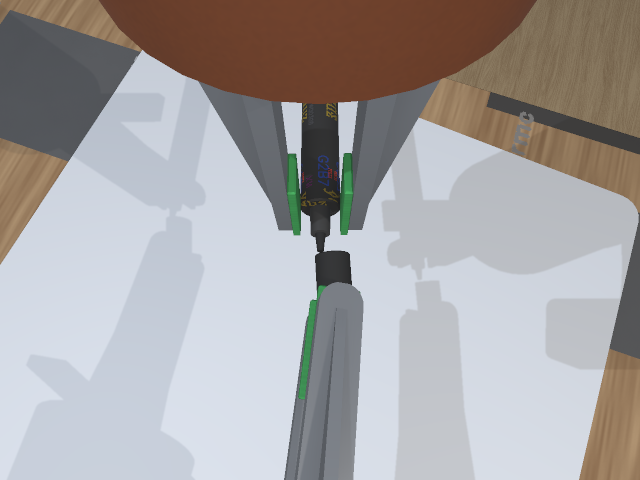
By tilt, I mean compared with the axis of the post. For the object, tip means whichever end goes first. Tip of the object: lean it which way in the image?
Right

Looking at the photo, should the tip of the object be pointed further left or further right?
It should be pointed further right.

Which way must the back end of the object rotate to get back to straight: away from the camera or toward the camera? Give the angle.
Toward the camera, 9°

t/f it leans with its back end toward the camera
false

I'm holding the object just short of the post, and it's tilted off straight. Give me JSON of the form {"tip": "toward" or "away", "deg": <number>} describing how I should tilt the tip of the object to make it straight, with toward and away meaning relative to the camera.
{"tip": "away", "deg": 9}

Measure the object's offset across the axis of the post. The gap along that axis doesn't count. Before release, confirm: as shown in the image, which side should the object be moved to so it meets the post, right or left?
Left

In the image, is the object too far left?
No

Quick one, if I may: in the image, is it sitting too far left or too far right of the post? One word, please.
right
